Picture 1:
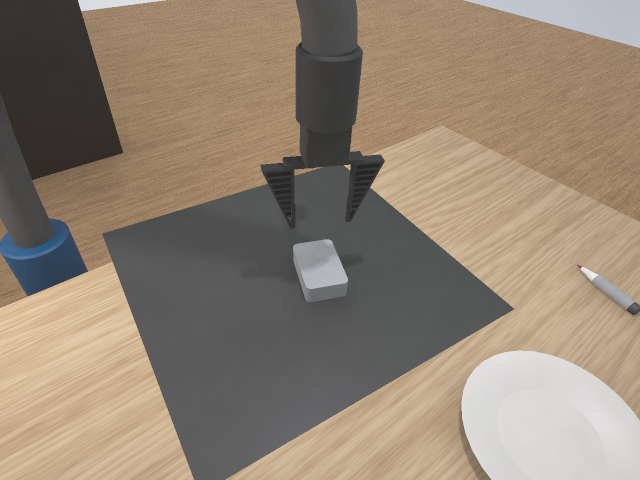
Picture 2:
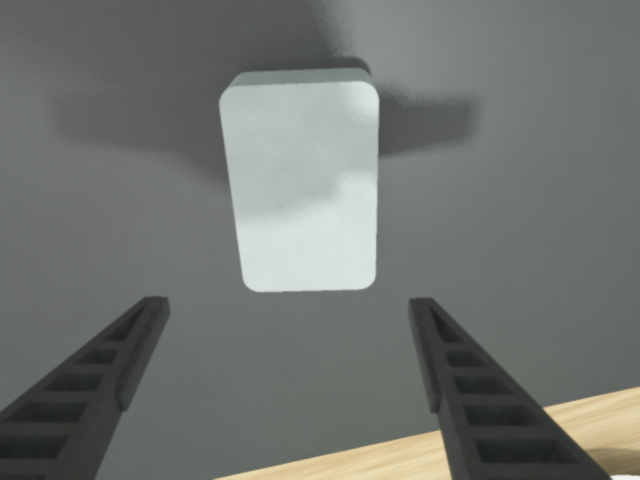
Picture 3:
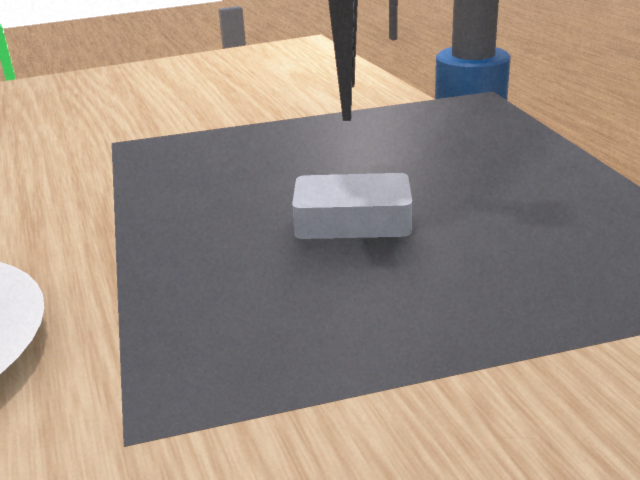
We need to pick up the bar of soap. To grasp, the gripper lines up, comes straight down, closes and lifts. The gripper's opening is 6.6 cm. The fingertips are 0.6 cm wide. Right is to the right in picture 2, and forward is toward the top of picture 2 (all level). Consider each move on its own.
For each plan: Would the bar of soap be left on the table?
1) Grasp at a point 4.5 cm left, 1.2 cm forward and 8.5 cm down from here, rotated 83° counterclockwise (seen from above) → Yes.
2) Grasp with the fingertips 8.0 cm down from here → No.
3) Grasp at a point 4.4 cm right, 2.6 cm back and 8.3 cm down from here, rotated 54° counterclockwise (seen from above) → Yes.
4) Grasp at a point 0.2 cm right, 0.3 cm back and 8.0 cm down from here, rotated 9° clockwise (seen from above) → No.
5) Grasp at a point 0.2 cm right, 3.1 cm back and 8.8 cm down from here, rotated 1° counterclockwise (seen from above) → No.
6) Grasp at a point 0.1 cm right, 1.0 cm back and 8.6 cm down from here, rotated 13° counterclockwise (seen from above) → No.
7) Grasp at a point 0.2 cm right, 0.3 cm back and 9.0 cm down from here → No.
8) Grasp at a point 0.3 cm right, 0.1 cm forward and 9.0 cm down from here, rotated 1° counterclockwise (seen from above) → No.
